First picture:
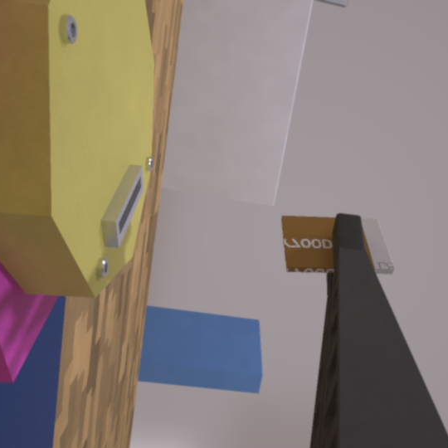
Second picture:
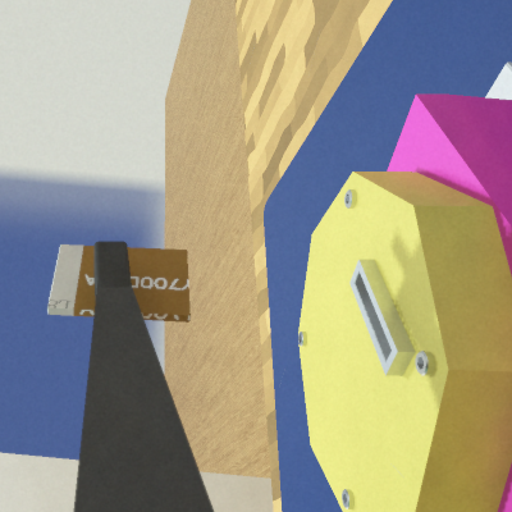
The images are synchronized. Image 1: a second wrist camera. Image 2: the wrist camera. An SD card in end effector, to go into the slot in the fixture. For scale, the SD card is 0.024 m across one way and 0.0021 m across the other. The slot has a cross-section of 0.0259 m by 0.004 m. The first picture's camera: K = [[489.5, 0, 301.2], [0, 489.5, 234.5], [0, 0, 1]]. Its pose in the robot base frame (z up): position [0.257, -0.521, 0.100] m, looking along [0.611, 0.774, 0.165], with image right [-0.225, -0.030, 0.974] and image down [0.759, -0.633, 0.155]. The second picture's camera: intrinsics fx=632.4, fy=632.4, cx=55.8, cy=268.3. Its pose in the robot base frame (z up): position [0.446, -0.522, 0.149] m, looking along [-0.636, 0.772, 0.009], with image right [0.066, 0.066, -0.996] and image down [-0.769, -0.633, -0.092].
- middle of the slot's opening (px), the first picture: [131, 203]
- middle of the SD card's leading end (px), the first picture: [283, 242]
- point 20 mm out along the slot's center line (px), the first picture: [202, 209]
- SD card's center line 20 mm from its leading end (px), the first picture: [347, 243]
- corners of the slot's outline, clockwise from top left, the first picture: [140, 175], [141, 186], [120, 236], [118, 223]
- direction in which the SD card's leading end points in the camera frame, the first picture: [-0.99, -0.03, -0.14]
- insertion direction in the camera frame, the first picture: [-0.99, -0.07, -0.11]
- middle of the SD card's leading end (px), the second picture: [188, 284]
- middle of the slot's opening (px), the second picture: [371, 314]
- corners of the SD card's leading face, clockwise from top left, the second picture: [187, 249], [190, 315], [189, 322], [186, 256]
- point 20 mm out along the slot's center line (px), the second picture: [286, 312]
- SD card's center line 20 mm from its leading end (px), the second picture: [103, 279]
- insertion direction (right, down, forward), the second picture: [1.00, 0.02, -0.08]
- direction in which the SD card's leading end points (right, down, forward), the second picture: [0.99, 0.05, -0.13]
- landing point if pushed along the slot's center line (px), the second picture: [384, 288]
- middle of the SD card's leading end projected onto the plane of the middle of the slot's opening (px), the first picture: [133, 231]
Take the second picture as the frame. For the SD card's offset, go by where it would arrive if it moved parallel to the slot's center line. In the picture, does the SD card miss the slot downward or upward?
It misses upward in the picture.
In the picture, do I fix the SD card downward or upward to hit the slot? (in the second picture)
Fix it downward in the picture.
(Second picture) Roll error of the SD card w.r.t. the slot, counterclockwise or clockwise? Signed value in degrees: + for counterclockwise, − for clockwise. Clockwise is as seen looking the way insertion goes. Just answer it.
+4
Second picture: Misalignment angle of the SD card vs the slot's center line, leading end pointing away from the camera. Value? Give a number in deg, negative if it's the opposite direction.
-3
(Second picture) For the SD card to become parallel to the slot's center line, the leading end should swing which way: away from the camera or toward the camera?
away
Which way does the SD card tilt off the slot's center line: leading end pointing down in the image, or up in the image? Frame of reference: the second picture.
down
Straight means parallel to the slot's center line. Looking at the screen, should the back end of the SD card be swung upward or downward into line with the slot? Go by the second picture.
downward
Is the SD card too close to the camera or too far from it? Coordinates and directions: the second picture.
Too close
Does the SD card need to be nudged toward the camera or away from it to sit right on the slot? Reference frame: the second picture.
Away from it
